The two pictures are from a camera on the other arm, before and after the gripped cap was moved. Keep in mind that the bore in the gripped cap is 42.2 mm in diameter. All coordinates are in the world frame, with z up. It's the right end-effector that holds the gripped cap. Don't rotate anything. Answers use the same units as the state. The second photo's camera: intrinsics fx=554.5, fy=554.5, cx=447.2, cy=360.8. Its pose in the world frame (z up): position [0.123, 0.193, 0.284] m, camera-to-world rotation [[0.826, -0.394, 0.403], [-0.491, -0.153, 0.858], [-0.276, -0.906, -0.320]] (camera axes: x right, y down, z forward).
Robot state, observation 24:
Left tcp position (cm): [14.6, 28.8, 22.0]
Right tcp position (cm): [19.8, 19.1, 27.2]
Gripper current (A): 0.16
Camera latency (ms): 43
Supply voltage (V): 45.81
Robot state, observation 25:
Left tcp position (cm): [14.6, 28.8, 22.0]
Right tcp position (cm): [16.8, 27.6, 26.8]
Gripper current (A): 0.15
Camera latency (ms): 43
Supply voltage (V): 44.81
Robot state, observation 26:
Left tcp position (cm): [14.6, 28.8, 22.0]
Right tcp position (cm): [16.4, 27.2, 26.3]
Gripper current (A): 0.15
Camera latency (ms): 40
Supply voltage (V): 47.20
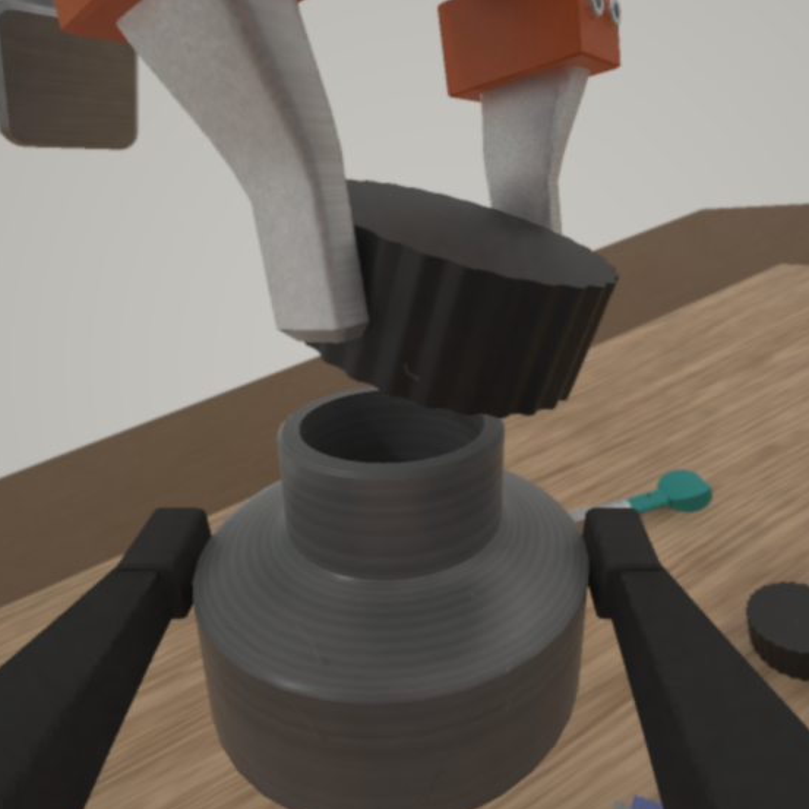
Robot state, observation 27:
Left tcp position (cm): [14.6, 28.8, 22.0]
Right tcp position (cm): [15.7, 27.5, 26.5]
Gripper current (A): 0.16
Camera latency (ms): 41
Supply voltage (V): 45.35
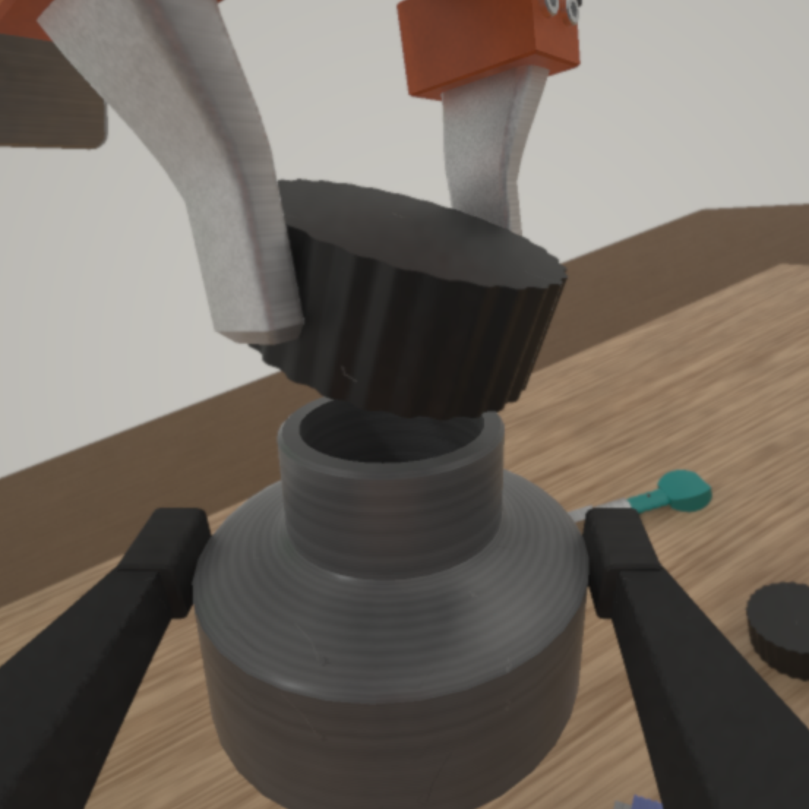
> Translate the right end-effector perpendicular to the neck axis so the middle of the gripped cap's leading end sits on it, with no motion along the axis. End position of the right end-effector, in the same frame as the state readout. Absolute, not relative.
[15.9, 27.9, 26.5]

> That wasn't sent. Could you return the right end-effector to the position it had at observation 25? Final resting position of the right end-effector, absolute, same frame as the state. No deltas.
[16.8, 27.6, 26.8]

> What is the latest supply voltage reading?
45.35 V
